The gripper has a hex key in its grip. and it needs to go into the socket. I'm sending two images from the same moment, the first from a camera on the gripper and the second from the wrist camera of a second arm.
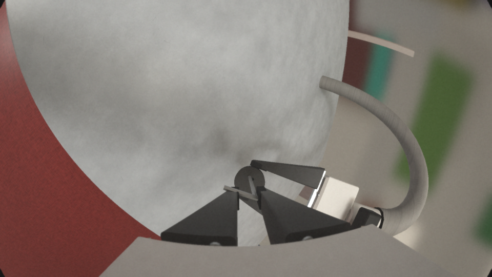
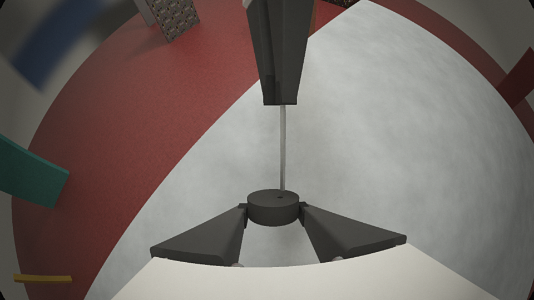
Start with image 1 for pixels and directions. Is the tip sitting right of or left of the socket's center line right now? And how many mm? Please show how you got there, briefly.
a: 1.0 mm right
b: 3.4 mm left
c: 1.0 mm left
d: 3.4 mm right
Tip at (249, 177), socket at (252, 179)
Gap along the axis ≈ 4.6 mm
Pushed straight in, it lands at (249, 176)
Its miss has a component of 2.5 px left
Scale that way ≈ 0.74 px/mm
Offset = 2.5 / 0.74 = 3.4 mm
So: b
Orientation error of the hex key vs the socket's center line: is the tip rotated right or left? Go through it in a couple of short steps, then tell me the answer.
Tip at (249, 177)
50 mm back along its center line: (252, 187)
If it were straight, that would be at (247, 185)
The difference has a component of 4.8 px right
At about 0.95 px/mm, that's 4.8 / 0.95 = 5.1 mm
Its rear end leans asin(5.1 / 50) = 6° that way, so its tip points left
So: Left
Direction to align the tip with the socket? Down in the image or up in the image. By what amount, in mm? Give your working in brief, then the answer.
Tip at (249, 177), socket at (252, 179)
Gap along the axis ≈ 4.6 mm
Pushed straight in, it lands at (249, 176)
Its miss has a component of 2.7 px up in the image
Scale that way ≈ 0.72 px/mm
Offset = 2.7 / 0.72 = 3.8 mm
So: 3.8 mm down
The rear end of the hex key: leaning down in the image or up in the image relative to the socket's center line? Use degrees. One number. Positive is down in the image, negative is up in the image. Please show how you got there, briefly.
Tip at (249, 177)
50 mm back along its center line: (252, 187)
If it were straight, that would be at (247, 185)
The difference has a component of 2.0 px down in the image
At about 0.92 px/mm, that's 2.0 / 0.92 = 2.2 mm
Its rear end leans asin(2.2 / 50) = 3° that way, so its tip points up in the image
So: 3
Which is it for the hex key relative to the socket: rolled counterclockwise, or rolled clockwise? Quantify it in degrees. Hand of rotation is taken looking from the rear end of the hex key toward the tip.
Can't tell exactly from this view: somewhere between 23° clockwise and 47° counterclockwise. I'd look again from closer, or from another side.
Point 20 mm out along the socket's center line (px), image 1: (251, 182)
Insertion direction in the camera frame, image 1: [0.06, 0.04, 1.00]
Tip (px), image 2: (282, 190)
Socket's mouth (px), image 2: (280, 197)
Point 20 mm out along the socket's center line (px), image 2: (280, 173)
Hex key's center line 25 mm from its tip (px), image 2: (282, 161)
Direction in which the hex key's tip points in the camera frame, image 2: [0.01, 0.98, 0.21]
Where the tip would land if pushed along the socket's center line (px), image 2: (282, 195)
